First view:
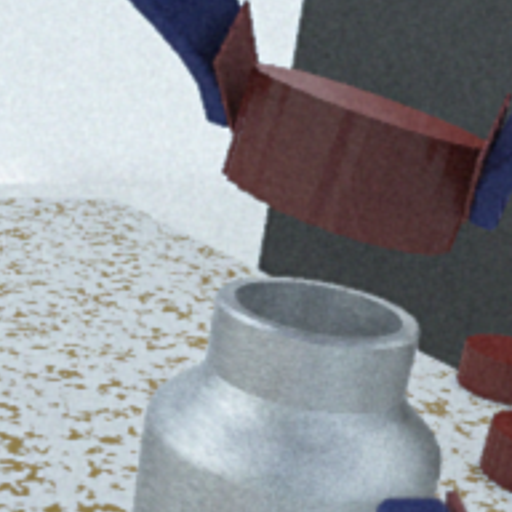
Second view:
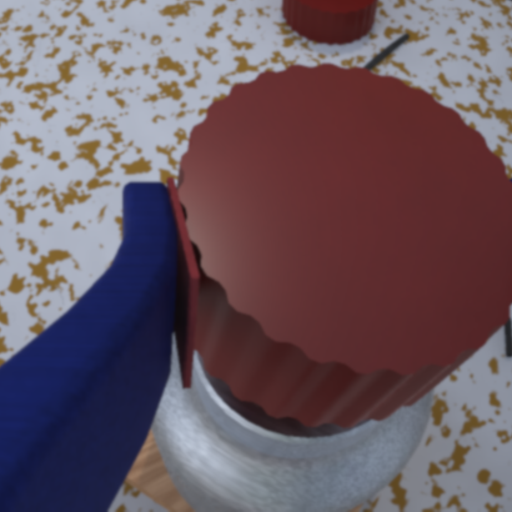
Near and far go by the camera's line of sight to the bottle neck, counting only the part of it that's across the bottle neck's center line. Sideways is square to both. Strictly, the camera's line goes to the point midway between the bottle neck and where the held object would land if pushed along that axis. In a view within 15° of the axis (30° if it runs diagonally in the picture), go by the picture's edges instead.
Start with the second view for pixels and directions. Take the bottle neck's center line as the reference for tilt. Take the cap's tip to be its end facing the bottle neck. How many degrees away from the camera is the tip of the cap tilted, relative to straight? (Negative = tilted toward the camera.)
-5°
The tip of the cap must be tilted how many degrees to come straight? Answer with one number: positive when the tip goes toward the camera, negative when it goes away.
-5°
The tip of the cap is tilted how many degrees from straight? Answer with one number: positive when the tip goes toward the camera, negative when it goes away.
+5°
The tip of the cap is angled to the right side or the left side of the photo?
It is angled to the left side.
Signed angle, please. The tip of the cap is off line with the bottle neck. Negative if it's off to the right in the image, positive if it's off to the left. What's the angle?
7°
